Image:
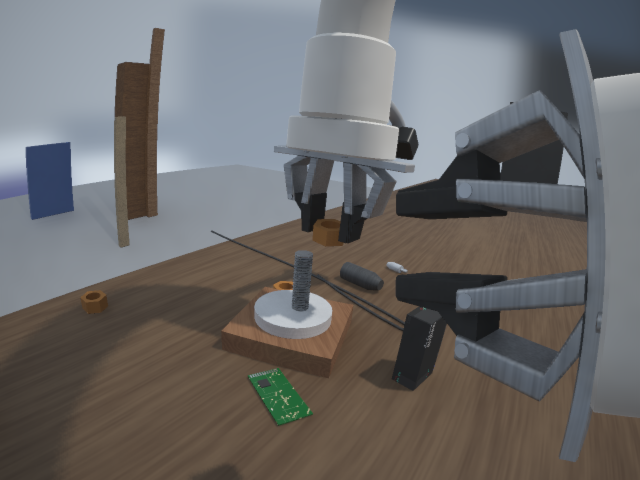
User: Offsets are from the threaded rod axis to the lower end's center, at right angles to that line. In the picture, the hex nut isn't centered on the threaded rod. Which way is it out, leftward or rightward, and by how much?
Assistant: Rightward, 20.1 mm
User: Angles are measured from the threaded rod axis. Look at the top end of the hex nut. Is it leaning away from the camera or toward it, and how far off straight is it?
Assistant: Toward the camera, 6 degrees
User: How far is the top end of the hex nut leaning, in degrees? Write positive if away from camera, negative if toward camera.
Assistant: -6°
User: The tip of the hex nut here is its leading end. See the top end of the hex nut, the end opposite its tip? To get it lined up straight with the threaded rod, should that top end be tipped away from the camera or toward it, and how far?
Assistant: Away from the camera, 6 degrees.
